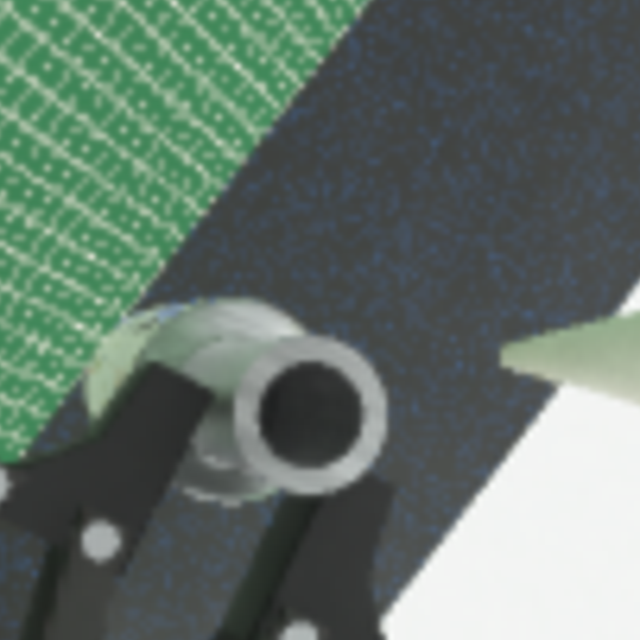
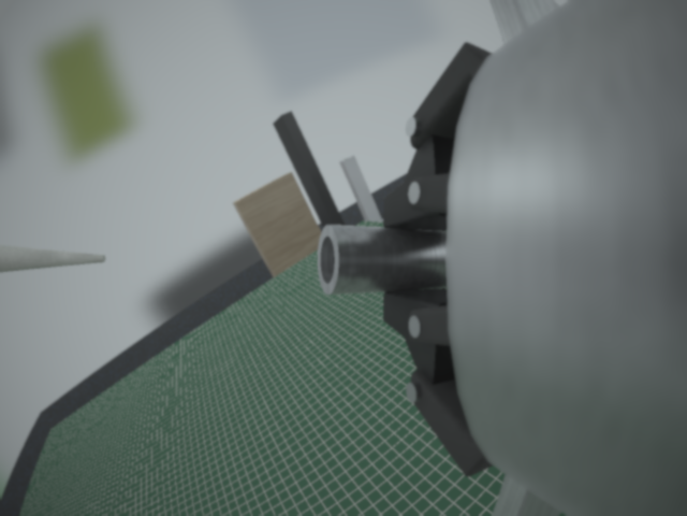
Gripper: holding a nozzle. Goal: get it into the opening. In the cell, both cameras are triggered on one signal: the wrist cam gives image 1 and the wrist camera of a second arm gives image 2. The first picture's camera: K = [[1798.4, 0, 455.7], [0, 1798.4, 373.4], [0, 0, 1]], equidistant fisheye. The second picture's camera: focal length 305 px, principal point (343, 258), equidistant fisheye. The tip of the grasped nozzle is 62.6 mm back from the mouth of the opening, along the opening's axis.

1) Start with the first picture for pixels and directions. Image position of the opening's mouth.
(310, 415)
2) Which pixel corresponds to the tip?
(511, 355)
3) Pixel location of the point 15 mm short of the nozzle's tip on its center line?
(572, 356)
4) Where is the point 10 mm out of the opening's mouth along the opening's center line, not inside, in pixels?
(328, 419)
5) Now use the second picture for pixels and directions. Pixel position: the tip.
(104, 258)
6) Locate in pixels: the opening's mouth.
(326, 259)
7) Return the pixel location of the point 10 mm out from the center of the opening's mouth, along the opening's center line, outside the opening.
(289, 259)
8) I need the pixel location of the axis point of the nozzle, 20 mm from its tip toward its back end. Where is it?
(50, 258)
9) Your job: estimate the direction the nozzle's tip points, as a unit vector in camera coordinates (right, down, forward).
[0.94, 0.00, 0.35]
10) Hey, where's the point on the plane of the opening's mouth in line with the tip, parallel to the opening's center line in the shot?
(318, 258)
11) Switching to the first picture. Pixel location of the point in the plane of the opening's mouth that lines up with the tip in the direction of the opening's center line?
(346, 352)
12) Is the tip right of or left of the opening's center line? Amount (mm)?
4.2 mm right
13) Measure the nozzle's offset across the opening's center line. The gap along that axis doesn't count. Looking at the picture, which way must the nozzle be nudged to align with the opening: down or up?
Down
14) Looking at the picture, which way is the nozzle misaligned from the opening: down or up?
Up
